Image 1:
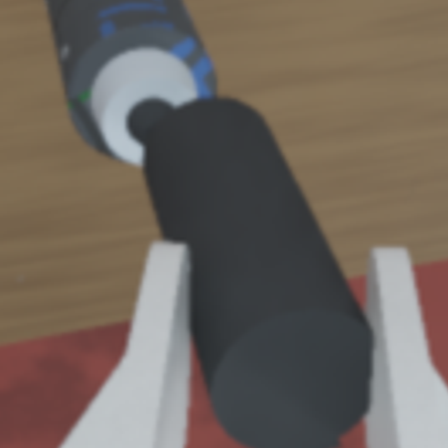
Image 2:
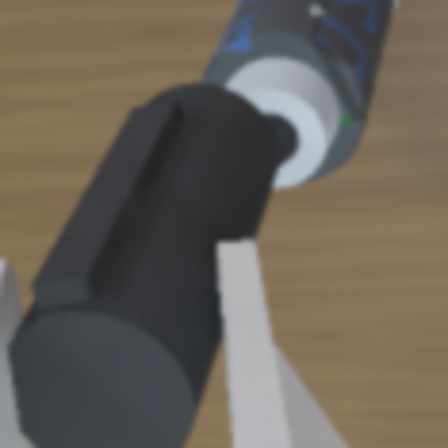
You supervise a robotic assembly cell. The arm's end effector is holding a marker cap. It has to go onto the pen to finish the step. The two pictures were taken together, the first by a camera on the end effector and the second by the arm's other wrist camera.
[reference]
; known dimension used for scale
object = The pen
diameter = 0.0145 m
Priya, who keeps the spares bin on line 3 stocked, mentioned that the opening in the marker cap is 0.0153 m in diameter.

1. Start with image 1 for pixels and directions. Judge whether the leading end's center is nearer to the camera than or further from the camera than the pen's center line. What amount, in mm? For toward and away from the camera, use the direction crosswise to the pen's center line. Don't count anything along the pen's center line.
3.7 mm further
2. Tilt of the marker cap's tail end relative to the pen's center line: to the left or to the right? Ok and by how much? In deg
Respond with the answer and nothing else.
0.0°
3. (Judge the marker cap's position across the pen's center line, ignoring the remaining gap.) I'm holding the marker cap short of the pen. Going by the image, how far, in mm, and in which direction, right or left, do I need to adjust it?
5.4 mm, left
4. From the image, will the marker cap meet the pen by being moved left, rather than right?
Yes
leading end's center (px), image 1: (208, 156)
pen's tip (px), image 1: (157, 138)
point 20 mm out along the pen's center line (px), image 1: (183, 216)
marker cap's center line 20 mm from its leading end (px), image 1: (240, 236)
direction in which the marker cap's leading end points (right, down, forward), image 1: [-0.22, -0.45, 0.86]
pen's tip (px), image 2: (263, 158)
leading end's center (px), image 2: (205, 150)
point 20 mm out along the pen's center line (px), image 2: (231, 244)
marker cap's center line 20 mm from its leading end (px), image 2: (166, 237)
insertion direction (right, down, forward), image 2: [0.26, -0.44, 0.86]
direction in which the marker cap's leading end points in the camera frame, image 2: [0.26, -0.44, 0.86]
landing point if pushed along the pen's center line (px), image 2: (209, 141)
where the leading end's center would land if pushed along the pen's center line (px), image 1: (205, 147)
